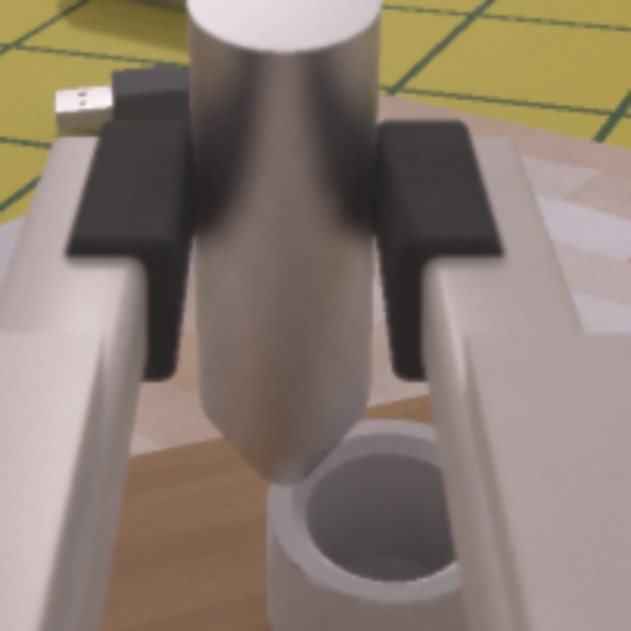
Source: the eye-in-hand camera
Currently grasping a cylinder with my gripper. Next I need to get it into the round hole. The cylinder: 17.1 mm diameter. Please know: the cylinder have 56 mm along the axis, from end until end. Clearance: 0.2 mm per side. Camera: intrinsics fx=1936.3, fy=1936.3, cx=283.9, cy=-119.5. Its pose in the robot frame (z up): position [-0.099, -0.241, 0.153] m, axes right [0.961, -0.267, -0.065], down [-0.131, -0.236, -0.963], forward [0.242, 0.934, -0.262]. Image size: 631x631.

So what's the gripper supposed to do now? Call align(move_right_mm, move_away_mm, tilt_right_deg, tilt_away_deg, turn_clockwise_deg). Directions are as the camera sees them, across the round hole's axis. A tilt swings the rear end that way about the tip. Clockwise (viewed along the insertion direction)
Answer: align(10.9, 0.9, 0, 0, 0)
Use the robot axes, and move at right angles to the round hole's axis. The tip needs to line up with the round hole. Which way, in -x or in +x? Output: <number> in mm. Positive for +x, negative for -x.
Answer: 10.7
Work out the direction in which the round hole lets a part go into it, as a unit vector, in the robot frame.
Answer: [0.00, 0.24, -0.97]
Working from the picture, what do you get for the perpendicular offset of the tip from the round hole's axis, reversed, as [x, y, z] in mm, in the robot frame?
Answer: [10.7, -2.5, -0.6]
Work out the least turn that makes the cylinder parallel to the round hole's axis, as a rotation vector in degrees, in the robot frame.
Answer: [0, 0, 0]
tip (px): [284, 464]
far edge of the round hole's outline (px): [389, 443]
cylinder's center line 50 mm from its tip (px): [284, 52]
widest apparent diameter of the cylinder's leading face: 57 px
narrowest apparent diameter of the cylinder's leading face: 42 px
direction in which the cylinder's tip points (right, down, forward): [0.00, 0.88, 0.48]
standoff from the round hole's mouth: 6.2 mm
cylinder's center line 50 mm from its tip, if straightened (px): [284, 52]
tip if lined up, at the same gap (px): [391, 460]
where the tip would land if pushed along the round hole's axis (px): [284, 509]
